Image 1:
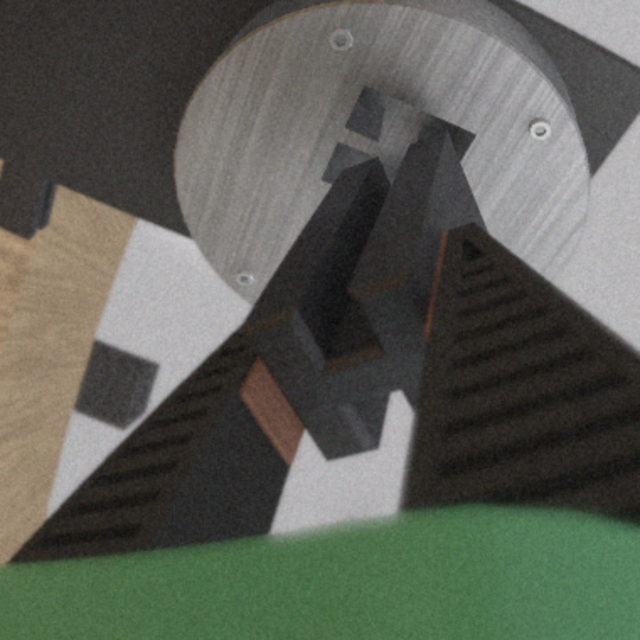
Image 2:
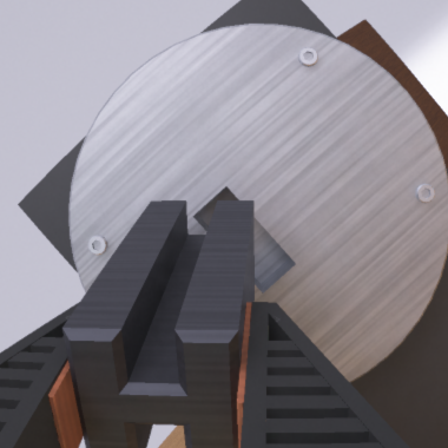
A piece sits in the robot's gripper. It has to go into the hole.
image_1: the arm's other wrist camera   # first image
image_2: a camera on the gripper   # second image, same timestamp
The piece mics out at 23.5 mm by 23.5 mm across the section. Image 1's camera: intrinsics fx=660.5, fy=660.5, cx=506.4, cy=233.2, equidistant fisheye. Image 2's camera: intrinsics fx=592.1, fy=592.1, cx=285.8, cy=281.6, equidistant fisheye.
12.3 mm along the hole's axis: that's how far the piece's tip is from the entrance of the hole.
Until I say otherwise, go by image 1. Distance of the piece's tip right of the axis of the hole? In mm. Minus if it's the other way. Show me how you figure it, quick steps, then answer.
Leading end at (416, 199), hole at (396, 157)
Gap along the axis ≈ 12.3 mm
Pushed straight in, it lands at (419, 167)
Its miss has a component of 24.6 px right
Scale that way ≈ 4.44 px/mm
Offset = 24.6 / 4.44 = 5.5 mm
=> 5.5
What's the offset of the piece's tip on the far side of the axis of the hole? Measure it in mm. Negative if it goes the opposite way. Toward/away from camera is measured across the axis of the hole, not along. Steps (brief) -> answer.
Leading end at (416, 199), hole at (396, 157)
Gap along the axis ≈ 12.3 mm
Pushed straight in, it lands at (419, 167)
Its miss has a component of 7.1 px away from the camera
Scale that way ≈ 3.77 px/mm
Offset = 7.1 / 3.77 = 1.9 mm
=> 1.9
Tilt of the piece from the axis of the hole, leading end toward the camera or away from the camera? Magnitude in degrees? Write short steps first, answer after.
Leading end at (416, 199)
50 mm back along its center line: (379, 321)
If it were straight, that would be at (400, 387)
The difference has a component of 54.3 px toward the camera
At about 4.43 px/mm, that's 54.3 / 4.43 = 12.3 mm
Its rear end leans asin(12.3 / 50) = 14° that way, so its leading end points away from the camera
=> 14° away
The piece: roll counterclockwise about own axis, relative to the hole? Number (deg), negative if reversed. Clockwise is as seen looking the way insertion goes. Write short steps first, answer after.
Across its leading end, its midline runs from (371, 215) to (463, 182)
Matched to the hole, that would run from (395, 239) to (438, 156)
So it's rolled about 41° clockwise
=> -41
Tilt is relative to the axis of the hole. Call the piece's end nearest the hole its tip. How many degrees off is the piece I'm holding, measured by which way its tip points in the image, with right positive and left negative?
5°
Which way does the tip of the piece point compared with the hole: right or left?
Right
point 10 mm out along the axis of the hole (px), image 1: (392, 182)
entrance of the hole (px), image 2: (222, 260)
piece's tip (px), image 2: (204, 247)
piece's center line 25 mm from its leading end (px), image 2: (190, 291)
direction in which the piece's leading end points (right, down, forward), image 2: [-0.02, -0.39, 0.92]
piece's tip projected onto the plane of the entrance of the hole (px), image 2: (207, 243)
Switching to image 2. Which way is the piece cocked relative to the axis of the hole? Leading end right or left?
right
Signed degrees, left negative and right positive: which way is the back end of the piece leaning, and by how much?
-3°
